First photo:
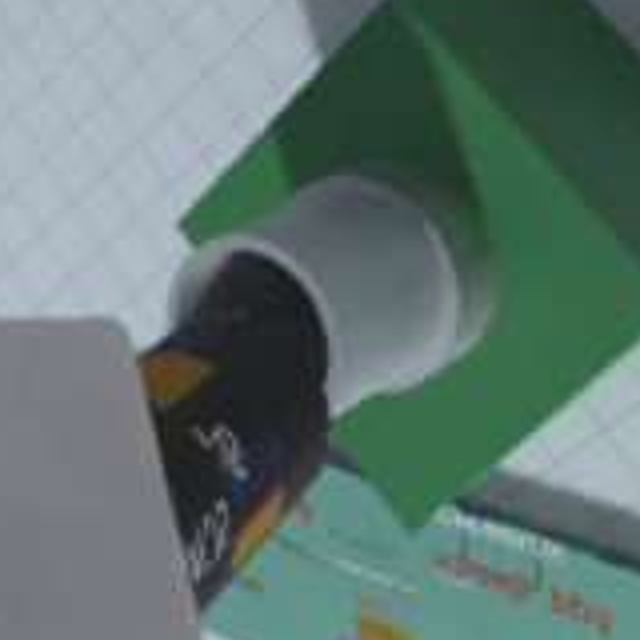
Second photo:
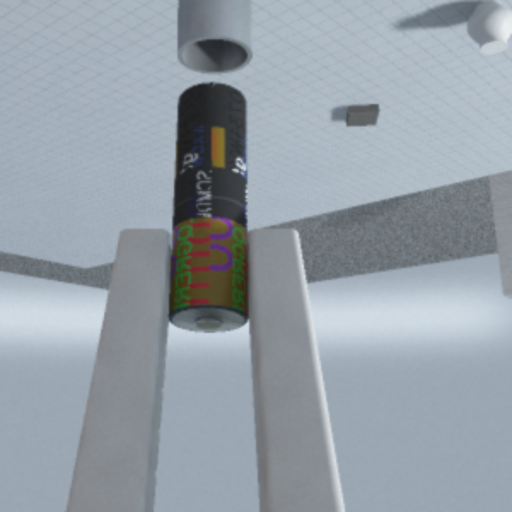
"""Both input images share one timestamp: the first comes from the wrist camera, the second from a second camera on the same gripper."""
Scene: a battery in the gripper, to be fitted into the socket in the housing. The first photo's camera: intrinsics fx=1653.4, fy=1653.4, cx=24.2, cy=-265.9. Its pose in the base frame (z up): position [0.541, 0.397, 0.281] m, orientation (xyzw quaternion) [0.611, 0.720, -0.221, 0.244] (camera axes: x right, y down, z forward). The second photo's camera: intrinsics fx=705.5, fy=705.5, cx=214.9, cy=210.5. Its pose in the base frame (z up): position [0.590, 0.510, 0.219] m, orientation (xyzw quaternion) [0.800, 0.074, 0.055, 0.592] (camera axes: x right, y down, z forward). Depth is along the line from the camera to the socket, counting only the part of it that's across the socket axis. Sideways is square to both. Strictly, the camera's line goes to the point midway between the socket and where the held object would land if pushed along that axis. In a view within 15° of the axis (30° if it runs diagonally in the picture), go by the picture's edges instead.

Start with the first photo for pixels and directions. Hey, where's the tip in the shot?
(238, 409)

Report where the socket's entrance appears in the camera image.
(250, 338)

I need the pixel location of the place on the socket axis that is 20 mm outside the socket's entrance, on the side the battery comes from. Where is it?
(160, 385)

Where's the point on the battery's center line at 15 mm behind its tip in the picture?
(187, 457)

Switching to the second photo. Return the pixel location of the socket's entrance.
(214, 56)

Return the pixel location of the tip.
(212, 102)

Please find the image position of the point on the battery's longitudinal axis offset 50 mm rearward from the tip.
(209, 250)

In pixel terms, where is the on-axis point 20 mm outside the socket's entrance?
(214, 111)

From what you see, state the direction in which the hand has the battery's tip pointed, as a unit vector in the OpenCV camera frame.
[0.01, -0.88, 0.47]

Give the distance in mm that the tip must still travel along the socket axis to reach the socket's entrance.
22.8 mm

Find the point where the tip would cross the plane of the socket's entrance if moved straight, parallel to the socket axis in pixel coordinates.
(212, 37)

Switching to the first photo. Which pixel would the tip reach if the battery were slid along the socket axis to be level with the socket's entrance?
(338, 352)

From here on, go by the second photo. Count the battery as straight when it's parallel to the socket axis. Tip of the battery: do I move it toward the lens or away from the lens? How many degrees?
Toward the lens, 11°

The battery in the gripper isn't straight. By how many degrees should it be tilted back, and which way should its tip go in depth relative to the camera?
11°, tip toward the camera

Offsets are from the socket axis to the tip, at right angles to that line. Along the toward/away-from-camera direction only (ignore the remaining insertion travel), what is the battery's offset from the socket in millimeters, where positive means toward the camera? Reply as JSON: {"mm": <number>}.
{"mm": 12.0}

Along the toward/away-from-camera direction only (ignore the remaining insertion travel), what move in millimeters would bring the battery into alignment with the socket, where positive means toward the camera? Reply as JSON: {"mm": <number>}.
{"mm": -12.0}

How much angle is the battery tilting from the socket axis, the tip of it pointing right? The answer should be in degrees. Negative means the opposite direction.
1

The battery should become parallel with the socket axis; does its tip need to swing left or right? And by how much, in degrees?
left, 1 degree
